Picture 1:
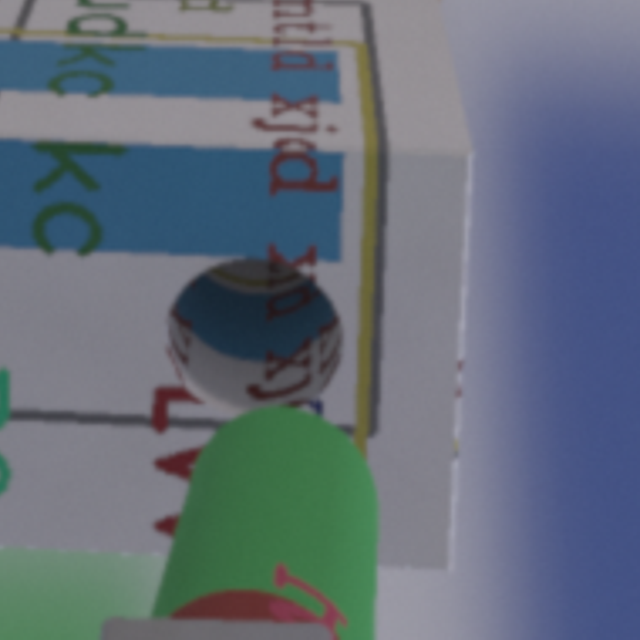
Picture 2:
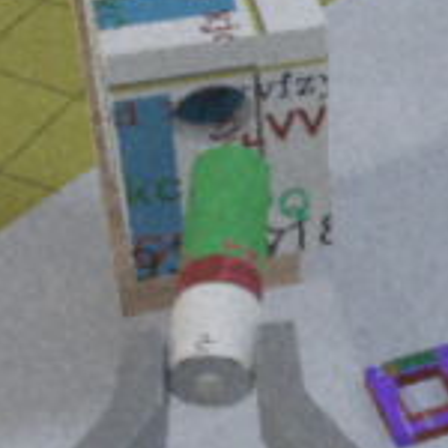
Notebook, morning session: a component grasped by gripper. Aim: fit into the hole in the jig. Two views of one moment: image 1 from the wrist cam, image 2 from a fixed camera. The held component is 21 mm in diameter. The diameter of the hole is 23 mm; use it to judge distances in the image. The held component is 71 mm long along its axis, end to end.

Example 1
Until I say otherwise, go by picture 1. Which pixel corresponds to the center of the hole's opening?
(253, 338)
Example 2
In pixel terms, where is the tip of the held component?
(283, 502)
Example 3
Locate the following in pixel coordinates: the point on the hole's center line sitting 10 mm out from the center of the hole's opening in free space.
(252, 389)
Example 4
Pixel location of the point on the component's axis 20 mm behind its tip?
(267, 599)
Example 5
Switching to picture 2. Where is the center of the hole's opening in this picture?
(213, 117)
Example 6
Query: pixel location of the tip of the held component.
(231, 171)
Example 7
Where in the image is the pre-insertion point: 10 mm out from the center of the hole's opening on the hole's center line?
(220, 138)
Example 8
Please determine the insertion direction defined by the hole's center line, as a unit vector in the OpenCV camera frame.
[-0.35, -0.62, 0.70]
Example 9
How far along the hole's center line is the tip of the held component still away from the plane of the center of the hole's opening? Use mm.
29.0 mm
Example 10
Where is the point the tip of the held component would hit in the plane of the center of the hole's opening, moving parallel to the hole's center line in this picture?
(211, 106)
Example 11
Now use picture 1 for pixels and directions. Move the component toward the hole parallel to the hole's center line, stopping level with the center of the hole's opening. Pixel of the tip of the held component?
(284, 338)
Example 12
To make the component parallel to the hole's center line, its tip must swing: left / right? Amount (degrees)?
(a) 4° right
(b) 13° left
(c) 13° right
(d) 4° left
d
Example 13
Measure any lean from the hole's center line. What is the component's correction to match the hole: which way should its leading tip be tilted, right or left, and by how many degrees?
Left, 4 degrees
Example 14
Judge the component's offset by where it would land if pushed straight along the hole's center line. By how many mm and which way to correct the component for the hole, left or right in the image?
3.9 mm left
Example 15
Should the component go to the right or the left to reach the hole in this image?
The left
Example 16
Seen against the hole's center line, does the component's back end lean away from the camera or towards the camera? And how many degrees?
towards, 15°
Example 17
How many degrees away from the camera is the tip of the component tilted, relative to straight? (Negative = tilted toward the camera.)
15°
